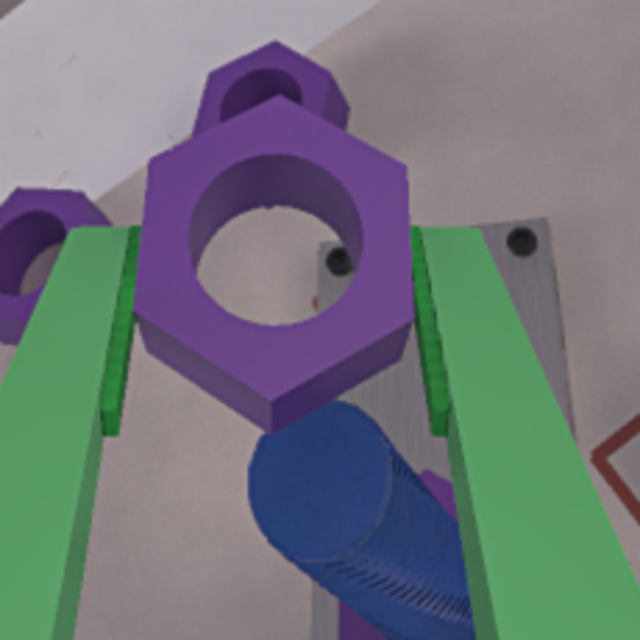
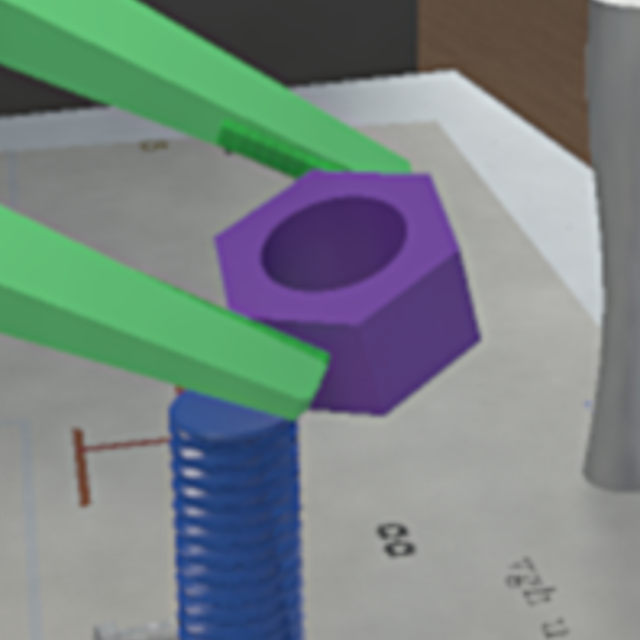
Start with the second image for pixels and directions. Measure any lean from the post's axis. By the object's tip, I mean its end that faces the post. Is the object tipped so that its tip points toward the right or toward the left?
Its tip points toward the right.

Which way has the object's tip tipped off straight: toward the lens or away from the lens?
Away from the lens, by 16°.

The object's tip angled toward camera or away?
away

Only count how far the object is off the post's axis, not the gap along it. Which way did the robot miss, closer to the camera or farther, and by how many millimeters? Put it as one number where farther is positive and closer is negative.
-6 mm

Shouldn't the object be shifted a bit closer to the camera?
No

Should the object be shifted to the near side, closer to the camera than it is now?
No

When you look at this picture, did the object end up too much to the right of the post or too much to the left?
right
